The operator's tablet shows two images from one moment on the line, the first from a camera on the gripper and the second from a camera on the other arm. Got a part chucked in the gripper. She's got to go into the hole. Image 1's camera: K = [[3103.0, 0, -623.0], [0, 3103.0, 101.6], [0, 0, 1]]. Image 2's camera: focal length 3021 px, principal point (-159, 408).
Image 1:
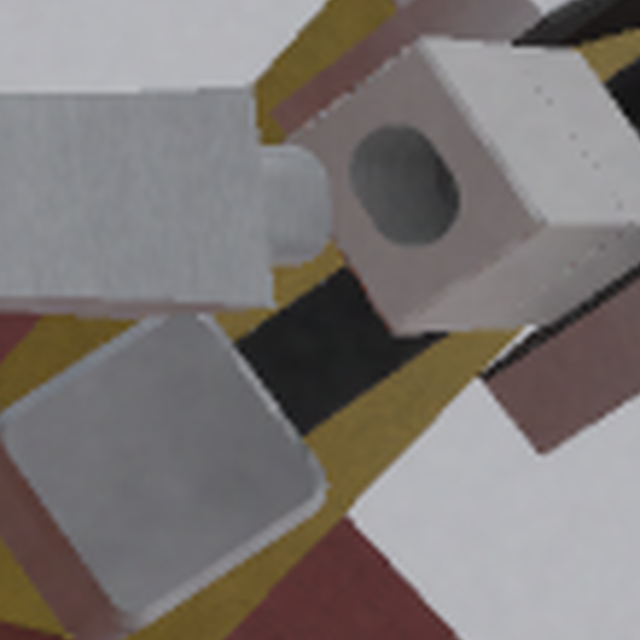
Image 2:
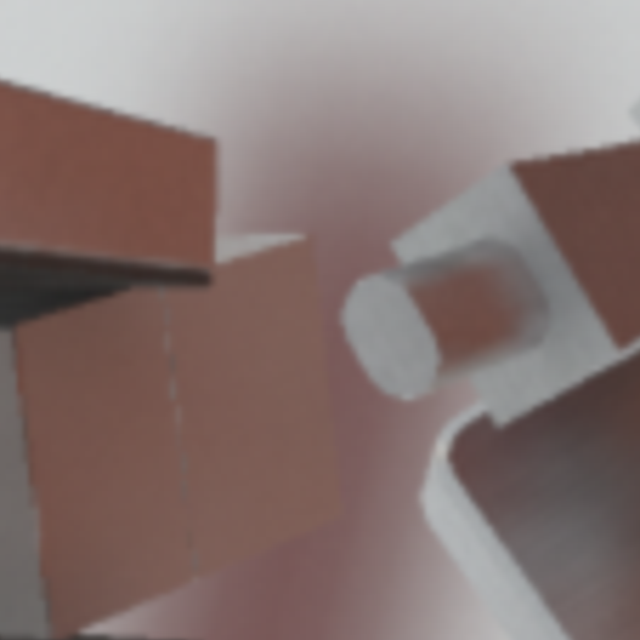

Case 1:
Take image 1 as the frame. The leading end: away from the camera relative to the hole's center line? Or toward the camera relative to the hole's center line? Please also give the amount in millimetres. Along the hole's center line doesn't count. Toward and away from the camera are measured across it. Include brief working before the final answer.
Leading end at (293, 205), hole at (403, 185)
Gap along the axis ≈ 13.5 mm
Pushed straight in, it lands at (398, 205)
Its miss has a component of 5.0 px away from the camera
Scale that way ≈ 15.51 px/mm
Offset = 5.0 / 15.51 = 0.3 mm
So: 0.3 mm away
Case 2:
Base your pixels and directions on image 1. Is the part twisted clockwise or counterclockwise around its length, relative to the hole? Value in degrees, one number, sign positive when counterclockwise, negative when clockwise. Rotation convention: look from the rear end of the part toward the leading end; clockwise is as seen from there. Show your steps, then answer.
Across its leading end, its midline runs from (287, 146) to (298, 263)
Matched to the hole, that would run from (262, 156) to (324, 254)
So it's rolled about 29° clockwise
So: -29
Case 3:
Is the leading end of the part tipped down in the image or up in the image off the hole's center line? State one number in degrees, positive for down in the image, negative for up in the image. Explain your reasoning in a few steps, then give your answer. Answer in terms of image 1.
Leading end at (293, 205)
30 mm back along its center line: (12, 202)
If it were straight, that would be at (12, 202)
The difference has a component of 0.0 px up in the image
At about 19.55 px/mm, that's 0.0 / 19.55 = 0.0 mm
Its rear end leans asin(0.0 / 30) = 0° that way
So: 0
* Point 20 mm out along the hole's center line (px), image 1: (243, 182)
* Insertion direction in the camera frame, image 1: [0.69, 0.03, 0.72]
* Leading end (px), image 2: (390, 337)
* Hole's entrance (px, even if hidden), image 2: (230, 373)
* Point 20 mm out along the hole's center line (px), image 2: (435, 300)
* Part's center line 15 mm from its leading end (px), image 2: (528, 286)
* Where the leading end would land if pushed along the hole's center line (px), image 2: (248, 390)
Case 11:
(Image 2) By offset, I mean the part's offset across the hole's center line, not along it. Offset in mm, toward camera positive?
0.7 mm
